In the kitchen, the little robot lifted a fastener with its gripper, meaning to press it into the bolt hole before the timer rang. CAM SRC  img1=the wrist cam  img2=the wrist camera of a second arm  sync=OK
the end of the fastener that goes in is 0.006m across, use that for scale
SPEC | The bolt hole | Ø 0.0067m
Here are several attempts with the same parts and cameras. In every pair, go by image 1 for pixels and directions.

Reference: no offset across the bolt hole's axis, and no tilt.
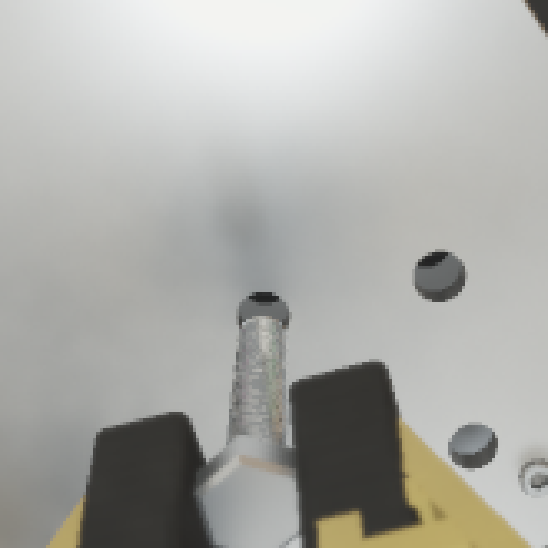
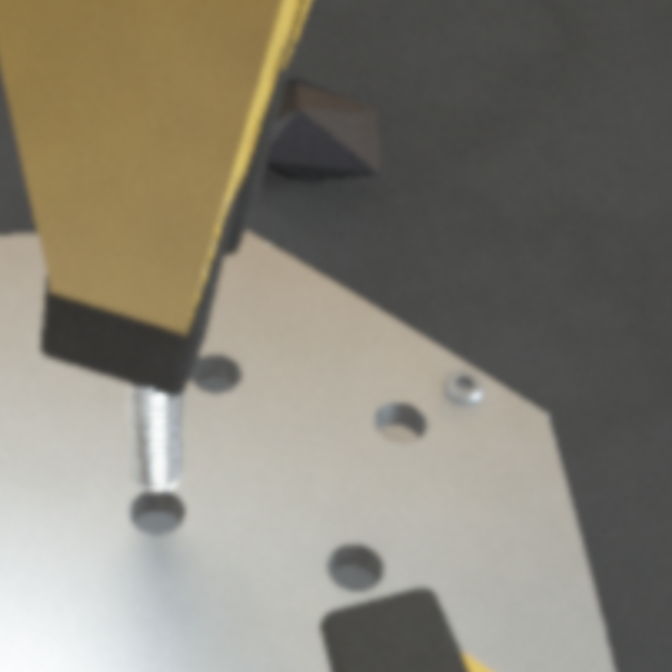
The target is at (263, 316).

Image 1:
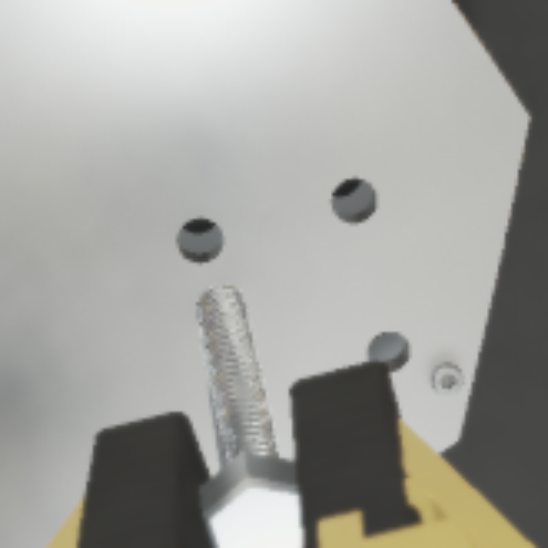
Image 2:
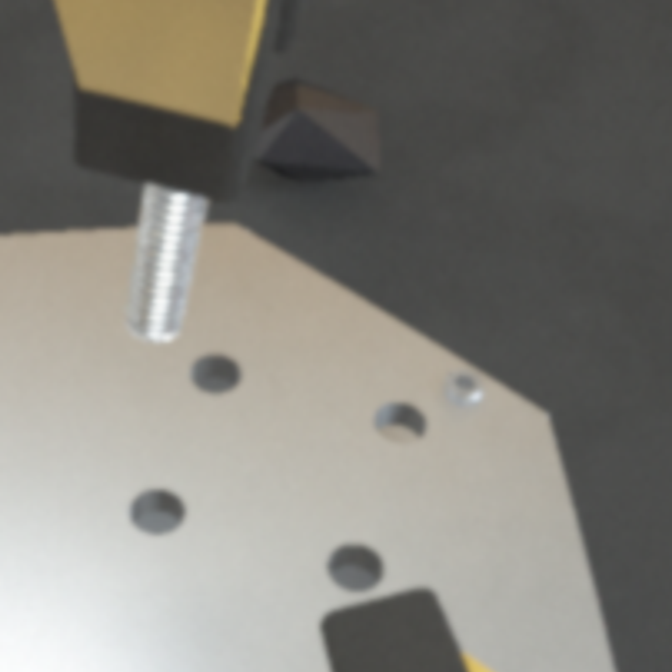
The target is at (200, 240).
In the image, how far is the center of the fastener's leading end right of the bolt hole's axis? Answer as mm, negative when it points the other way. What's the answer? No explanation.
1.7
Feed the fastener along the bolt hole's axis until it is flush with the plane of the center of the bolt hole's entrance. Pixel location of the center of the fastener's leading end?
(211, 231)
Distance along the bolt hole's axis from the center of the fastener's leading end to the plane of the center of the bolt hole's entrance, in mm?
29.9 mm

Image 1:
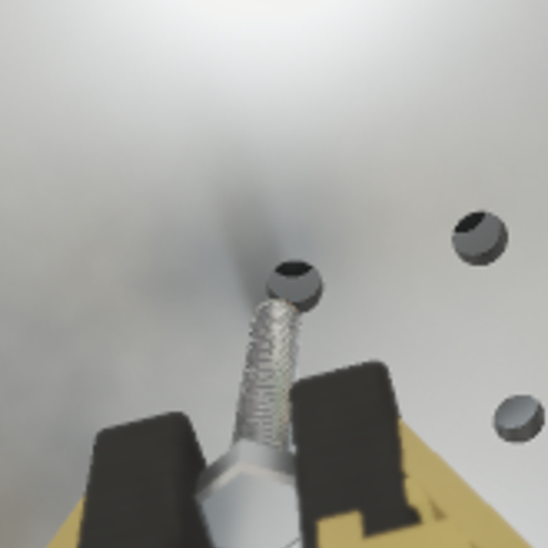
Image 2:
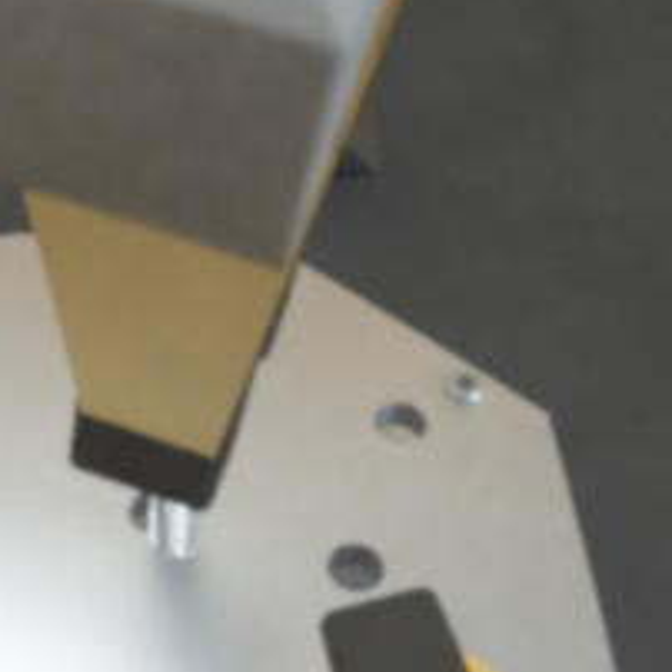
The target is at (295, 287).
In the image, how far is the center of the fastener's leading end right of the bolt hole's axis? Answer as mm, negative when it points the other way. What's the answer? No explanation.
-2.4
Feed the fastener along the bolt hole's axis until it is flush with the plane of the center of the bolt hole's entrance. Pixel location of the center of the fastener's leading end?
(276, 319)
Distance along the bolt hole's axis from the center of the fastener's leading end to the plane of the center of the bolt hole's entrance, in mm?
0.4 mm

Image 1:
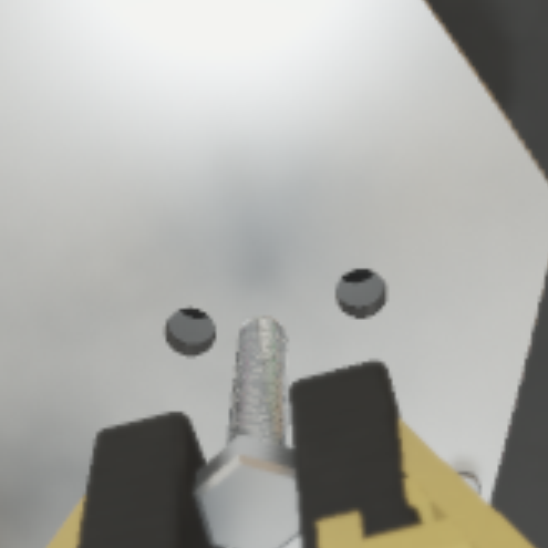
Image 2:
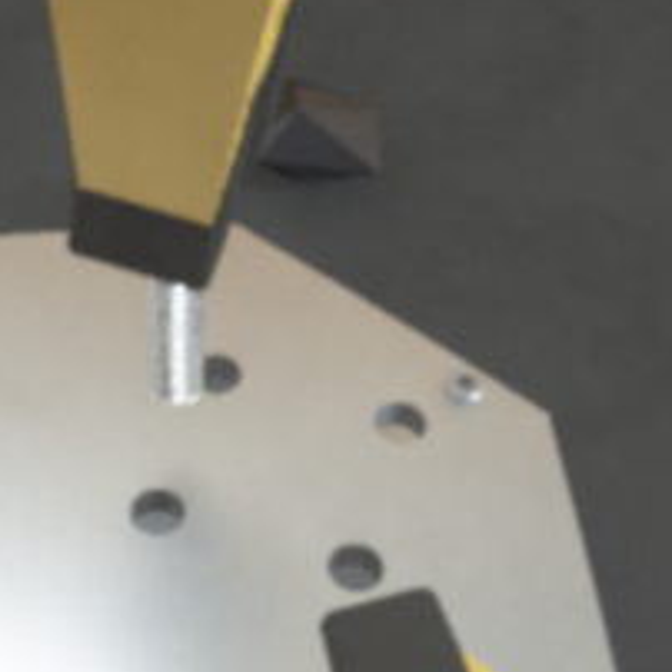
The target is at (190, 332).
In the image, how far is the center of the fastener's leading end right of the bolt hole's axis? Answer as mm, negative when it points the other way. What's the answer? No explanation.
8.9
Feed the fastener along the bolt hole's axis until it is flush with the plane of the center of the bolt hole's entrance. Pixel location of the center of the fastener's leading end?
(263, 308)
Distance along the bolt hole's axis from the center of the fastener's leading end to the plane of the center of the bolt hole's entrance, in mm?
10.8 mm

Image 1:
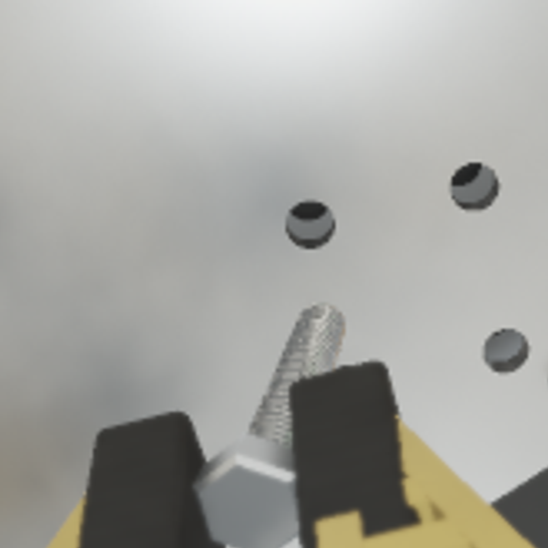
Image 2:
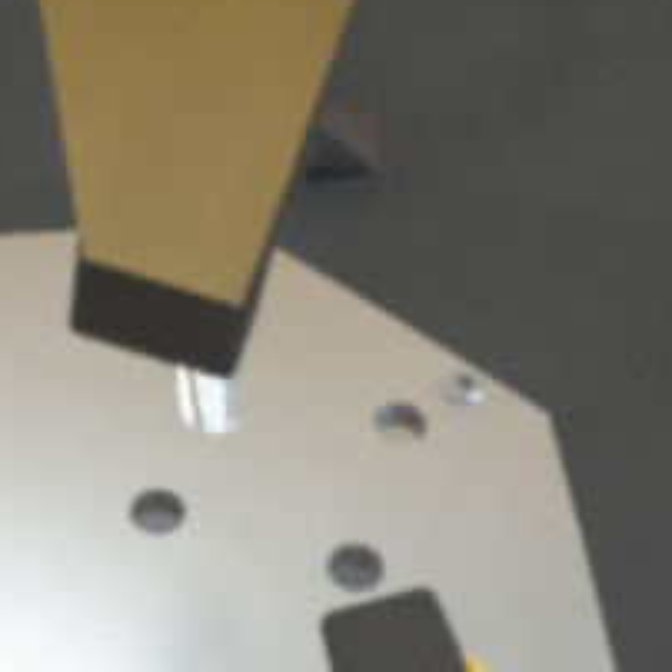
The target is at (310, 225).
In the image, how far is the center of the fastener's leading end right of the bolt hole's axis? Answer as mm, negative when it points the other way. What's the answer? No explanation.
0.4
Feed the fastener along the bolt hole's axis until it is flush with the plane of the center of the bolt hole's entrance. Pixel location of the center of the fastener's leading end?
(317, 270)
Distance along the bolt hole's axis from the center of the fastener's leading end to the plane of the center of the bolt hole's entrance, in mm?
21.2 mm
